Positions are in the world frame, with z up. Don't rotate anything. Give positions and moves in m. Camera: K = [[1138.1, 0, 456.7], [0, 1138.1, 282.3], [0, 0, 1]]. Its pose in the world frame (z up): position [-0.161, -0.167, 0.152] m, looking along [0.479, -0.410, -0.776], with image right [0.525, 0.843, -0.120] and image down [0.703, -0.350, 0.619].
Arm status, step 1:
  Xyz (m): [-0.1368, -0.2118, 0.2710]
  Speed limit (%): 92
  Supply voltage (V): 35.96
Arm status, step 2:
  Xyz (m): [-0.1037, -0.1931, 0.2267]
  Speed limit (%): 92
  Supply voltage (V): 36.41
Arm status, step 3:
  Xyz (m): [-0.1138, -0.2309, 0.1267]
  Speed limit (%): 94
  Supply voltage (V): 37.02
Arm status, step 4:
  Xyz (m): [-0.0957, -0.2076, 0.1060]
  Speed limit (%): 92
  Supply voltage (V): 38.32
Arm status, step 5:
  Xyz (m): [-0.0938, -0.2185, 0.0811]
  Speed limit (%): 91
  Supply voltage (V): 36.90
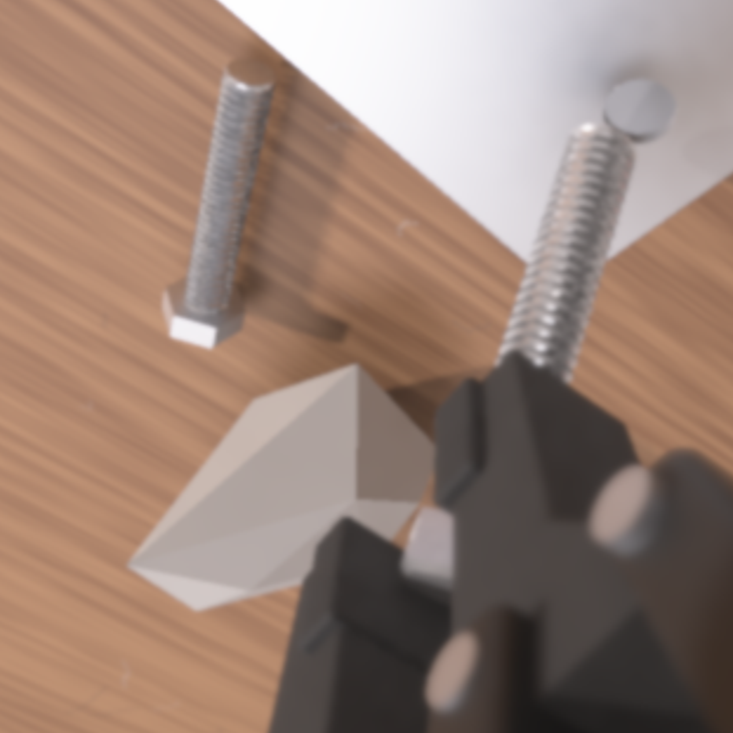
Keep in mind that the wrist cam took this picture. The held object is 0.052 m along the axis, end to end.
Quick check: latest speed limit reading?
91%
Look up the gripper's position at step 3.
[-0.1138, -0.2309, 0.1267]
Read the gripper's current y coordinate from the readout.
-0.2185 m
